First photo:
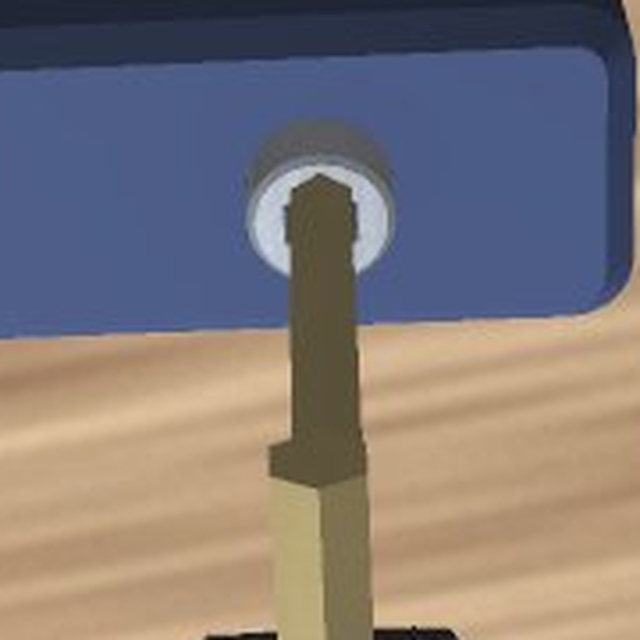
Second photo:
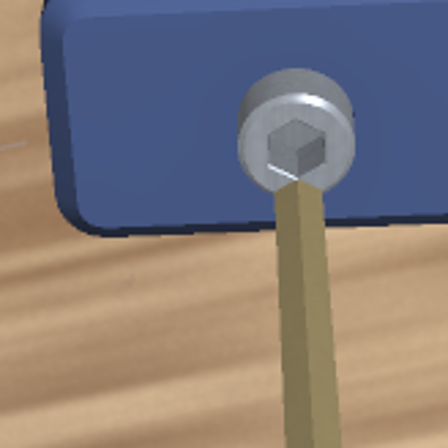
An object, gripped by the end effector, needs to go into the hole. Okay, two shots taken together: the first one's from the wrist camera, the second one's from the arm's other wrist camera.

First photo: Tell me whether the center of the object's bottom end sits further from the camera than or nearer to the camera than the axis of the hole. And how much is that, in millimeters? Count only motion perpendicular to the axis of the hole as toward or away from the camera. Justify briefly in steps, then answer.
The first photo: leading end at [321, 201], hole at [321, 223]
The second photo: leading end at [298, 201], hole at [296, 149]
Let g be the gap along the axis, d the offset away from the first photo's camera, and s the offset to the right in the first photo
s ≈ 0.0 mm
In the first photo it looks -1.1 mm out along the axis: 0.5 g + 0.87 d = -1.1
In the second photo it looks 3.3 mm out along the axis: 0.45 g - 0.89 d + 0.02 s = 3.3
Solving: g = 2.3 mm, d = -2.6 mm
Answer: Nearer, 2.6 mm

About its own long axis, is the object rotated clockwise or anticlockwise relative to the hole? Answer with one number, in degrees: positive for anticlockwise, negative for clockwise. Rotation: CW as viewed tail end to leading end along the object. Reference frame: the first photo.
0

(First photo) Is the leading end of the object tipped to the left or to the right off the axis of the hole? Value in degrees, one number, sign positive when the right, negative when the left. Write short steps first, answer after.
Leading end at [321, 201]
30 mm back along its center line: [329, 529]
If it were straight, that would be at [338, 552]
The difference has a component of 8.7 px to the left
At about 24.03 px/mm, that's 8.7 / 24.03 = 0.4 mm
Its tail end leans asin(0.4 / 30) = 1° that way, so its leading end points to the right
Answer: 1

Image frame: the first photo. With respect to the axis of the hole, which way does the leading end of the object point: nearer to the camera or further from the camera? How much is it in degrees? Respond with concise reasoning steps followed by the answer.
If it were straight, the object would be seen about 29° from end-on
It's seen about 27° from end-on
Its tail end leans 29 - 27 = 2° nearer to the camera, so its leading end points further from the camera
Answer: Further, 2°
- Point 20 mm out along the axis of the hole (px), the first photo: [332, 439]
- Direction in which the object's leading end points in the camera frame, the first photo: [0.03, -0.42, 0.91]
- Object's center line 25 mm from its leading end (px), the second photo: [312, 425]
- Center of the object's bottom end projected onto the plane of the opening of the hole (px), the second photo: [297, 184]
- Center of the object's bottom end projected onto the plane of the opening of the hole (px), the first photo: [320, 180]
